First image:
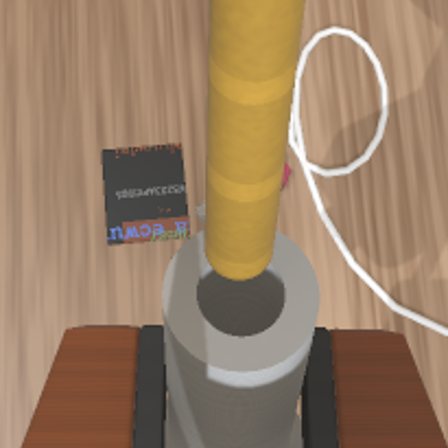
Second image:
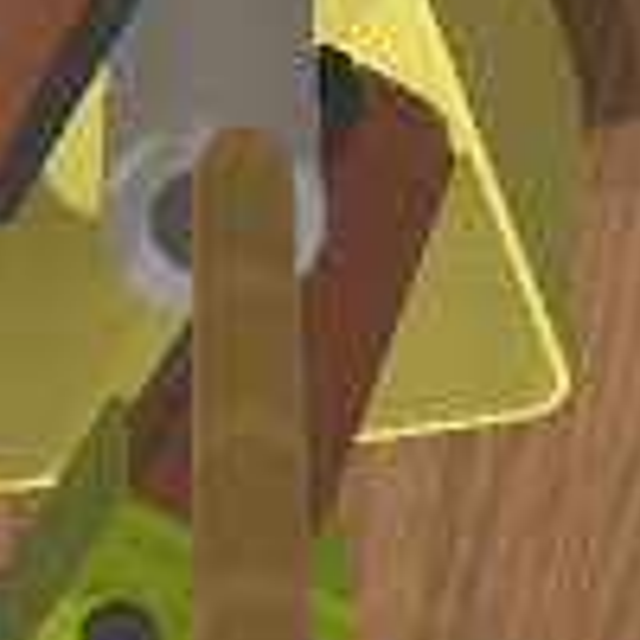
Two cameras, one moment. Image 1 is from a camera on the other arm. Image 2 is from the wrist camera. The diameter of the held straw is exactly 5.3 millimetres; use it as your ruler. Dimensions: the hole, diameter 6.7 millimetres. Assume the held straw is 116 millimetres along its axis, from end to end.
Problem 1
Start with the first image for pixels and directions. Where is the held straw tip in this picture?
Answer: (238, 247)
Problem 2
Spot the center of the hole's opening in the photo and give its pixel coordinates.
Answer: (240, 293)
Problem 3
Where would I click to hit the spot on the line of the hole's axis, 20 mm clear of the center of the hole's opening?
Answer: (252, 154)
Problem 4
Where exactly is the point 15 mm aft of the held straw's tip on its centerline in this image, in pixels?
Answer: (246, 144)
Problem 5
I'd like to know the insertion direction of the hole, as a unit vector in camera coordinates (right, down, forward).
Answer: [-0.01, 0.63, 0.78]
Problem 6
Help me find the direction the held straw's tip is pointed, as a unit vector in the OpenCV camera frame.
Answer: [-0.01, 0.63, 0.78]
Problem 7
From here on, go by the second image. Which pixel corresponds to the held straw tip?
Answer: (243, 173)
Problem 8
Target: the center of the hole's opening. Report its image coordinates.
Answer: (212, 221)
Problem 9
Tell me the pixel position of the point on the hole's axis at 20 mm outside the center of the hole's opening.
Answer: (215, 451)
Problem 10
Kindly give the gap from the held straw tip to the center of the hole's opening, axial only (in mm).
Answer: 0.5
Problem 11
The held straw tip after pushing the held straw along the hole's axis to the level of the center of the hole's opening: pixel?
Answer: (243, 169)
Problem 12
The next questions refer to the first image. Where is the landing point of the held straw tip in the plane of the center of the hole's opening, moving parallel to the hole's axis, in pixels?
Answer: (238, 250)
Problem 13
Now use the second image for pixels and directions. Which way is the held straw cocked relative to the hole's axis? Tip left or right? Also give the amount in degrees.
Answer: 0°
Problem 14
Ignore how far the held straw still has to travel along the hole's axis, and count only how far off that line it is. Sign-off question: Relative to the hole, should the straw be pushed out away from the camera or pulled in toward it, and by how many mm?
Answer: Out away from the camera, 3.1 mm
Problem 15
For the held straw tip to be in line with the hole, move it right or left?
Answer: left
